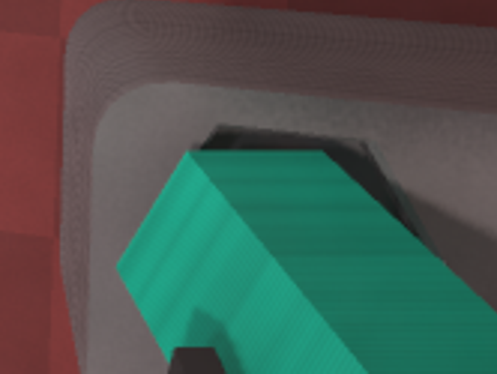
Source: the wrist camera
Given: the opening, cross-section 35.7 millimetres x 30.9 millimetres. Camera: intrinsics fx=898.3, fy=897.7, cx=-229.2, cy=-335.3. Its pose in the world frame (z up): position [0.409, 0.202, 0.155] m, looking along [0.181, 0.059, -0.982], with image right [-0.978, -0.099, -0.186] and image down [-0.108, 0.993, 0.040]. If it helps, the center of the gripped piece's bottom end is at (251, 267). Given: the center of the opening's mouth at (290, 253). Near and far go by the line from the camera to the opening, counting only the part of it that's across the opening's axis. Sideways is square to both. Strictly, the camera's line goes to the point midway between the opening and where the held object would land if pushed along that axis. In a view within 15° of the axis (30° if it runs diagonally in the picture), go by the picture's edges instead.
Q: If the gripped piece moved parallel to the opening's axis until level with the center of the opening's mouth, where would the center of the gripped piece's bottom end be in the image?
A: (242, 248)
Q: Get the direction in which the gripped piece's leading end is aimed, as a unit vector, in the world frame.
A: [0.19, 0.02, -0.98]
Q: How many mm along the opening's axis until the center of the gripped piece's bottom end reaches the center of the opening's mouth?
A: 3.6 mm
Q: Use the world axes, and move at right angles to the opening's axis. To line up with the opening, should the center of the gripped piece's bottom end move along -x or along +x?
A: -x
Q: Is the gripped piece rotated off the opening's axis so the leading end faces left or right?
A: Left
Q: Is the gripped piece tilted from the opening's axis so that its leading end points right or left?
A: Left
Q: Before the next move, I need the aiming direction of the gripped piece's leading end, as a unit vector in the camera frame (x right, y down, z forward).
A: [-0.01, -0.04, 1.00]
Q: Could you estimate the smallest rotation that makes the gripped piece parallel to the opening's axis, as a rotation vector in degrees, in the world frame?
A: [-1, 11, 0]
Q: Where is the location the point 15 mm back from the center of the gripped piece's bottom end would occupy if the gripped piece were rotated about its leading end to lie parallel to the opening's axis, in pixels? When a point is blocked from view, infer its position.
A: (296, 359)
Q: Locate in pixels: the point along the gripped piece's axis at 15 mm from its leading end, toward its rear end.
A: (323, 361)
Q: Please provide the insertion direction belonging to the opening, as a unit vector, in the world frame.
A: [0.00, 0.00, -1.00]
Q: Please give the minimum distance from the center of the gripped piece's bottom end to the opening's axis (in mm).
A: 5.9 mm
